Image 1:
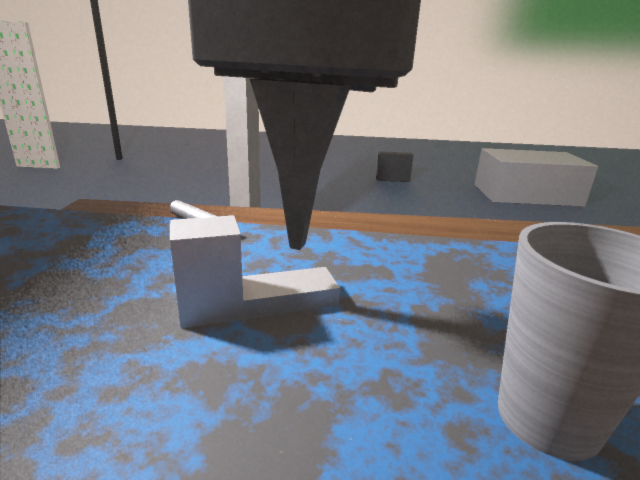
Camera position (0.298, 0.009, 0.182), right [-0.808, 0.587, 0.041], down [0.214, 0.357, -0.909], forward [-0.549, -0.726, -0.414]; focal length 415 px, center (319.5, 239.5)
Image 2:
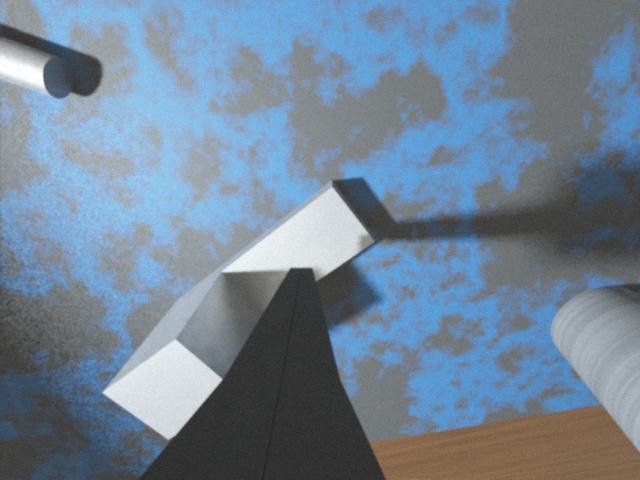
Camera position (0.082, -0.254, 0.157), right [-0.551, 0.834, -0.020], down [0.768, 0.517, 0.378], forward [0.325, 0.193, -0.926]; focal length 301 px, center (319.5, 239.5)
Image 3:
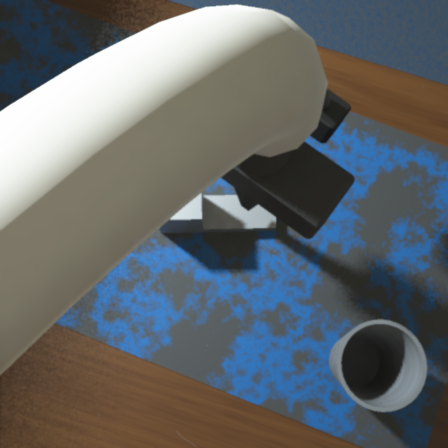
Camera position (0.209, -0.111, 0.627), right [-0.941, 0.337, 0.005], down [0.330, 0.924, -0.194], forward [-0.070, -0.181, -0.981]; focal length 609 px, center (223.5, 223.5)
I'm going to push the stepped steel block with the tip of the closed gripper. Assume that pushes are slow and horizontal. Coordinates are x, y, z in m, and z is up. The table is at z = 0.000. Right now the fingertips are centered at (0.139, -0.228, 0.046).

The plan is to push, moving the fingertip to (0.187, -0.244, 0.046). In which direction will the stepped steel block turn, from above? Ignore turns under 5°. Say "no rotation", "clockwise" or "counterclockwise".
no rotation

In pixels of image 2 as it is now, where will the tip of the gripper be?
(218, 335)

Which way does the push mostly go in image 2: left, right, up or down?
left

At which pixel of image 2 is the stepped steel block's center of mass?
(230, 311)

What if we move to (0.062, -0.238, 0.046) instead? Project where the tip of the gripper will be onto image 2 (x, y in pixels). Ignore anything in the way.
(401, 90)

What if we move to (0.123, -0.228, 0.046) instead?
(324, 247)

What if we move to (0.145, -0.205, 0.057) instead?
(339, 329)

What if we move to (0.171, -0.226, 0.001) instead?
(282, 279)

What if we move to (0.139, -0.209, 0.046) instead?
(339, 298)

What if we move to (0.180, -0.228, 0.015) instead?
(267, 303)

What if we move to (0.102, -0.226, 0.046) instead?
(357, 207)
